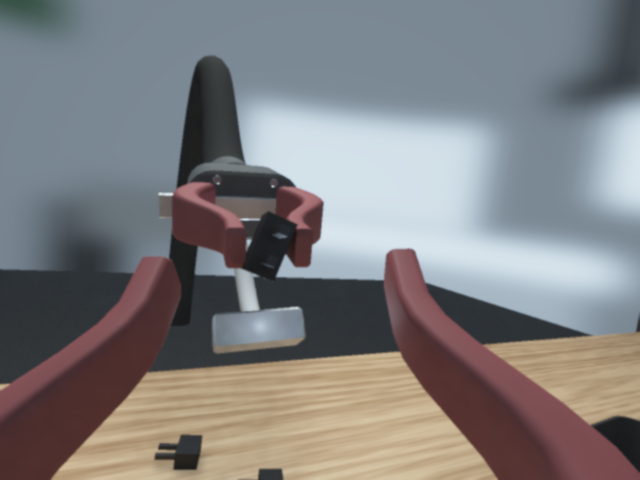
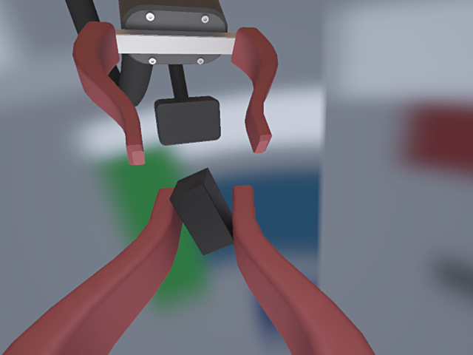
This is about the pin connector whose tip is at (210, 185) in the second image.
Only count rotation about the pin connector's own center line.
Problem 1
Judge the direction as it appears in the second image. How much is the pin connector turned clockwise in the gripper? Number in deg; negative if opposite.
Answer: -23

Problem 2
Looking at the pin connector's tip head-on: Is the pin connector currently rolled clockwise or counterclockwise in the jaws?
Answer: Clockwise

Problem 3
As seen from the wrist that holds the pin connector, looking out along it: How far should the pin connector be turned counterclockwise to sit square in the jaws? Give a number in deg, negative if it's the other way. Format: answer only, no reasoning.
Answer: -23

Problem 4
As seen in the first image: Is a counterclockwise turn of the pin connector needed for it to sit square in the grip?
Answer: Yes
